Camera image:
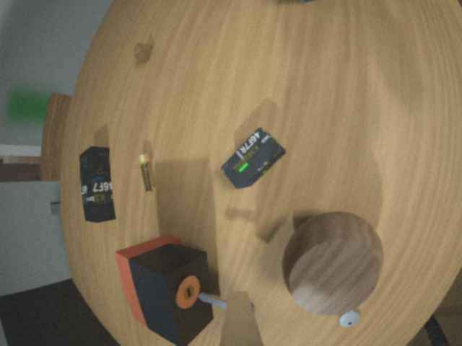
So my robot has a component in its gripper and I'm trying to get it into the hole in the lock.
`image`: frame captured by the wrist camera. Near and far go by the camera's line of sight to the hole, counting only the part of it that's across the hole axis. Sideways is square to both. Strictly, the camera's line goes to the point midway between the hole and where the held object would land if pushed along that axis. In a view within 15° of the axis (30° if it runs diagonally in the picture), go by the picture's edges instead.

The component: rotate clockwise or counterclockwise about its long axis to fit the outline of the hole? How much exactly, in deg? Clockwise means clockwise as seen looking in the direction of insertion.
Unclear from this view: somewhere between 21° clockwise and 21° counterclockwise. A closer look or another angle would help.

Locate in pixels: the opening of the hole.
(189, 292)

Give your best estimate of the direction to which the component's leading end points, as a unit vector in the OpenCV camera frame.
[-0.89, -0.01, 0.45]

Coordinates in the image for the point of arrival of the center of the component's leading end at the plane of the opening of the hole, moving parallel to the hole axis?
(189, 292)

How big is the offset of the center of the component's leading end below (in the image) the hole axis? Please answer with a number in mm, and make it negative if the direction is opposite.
-0.5

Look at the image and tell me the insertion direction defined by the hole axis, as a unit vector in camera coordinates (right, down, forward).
[-0.90, 0.04, 0.44]

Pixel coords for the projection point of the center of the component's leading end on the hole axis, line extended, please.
(198, 295)

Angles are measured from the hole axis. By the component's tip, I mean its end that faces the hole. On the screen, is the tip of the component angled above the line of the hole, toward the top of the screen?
Yes

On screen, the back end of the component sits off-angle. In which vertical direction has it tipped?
Down

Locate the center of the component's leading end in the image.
(198, 295)

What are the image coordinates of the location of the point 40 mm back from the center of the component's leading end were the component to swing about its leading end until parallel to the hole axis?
(244, 308)

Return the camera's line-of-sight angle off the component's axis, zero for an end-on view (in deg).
61°

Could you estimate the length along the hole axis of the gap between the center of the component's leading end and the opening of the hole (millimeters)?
9.8 mm
